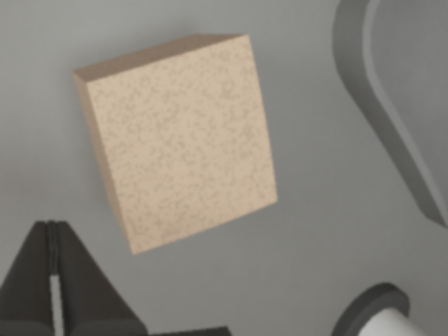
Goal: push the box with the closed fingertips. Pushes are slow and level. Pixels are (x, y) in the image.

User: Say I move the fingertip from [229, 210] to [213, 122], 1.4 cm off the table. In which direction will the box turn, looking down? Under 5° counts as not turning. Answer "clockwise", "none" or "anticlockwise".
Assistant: anticlockwise
